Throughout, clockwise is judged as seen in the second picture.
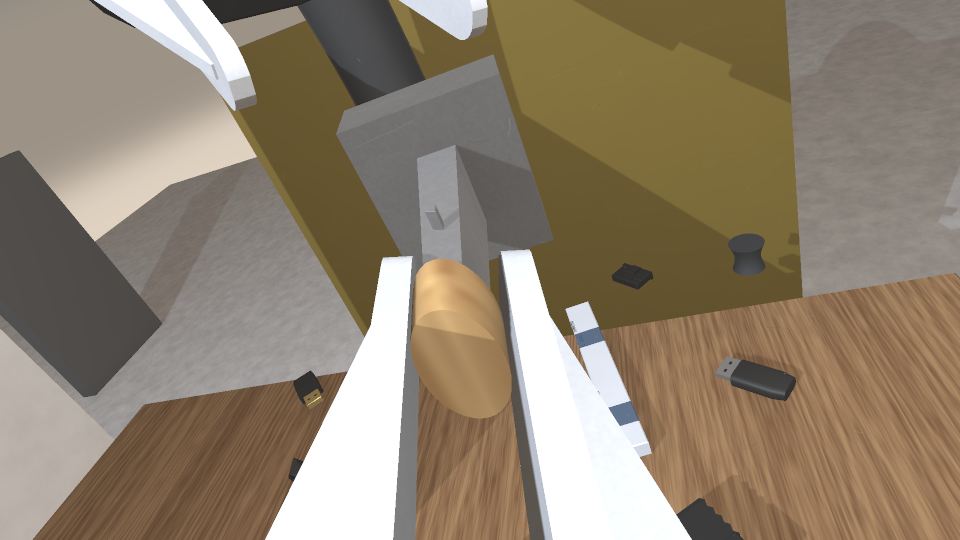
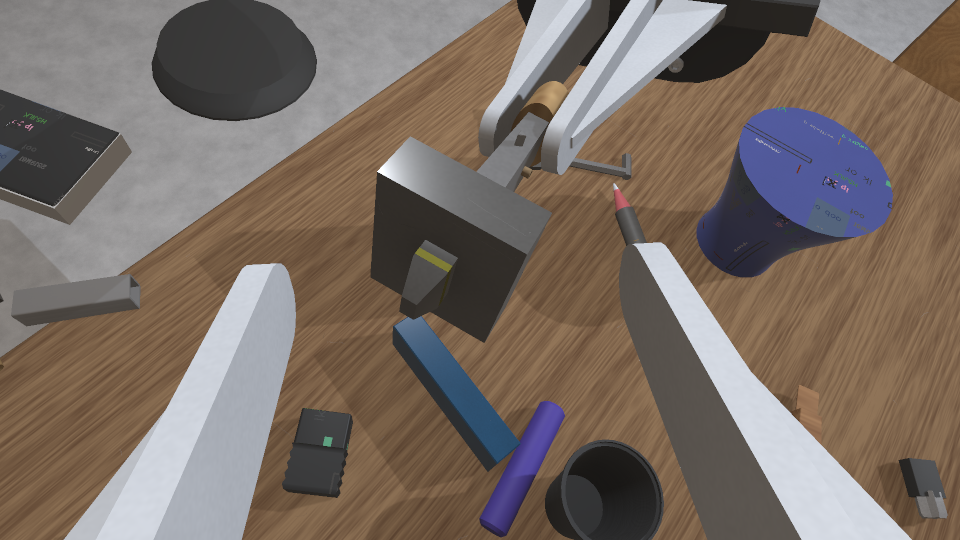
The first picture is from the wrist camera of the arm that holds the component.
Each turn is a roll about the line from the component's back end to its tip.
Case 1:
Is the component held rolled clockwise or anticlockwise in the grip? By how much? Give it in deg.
clockwise, 18°

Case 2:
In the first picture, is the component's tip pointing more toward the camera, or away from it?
away

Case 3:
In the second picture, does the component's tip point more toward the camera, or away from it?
toward
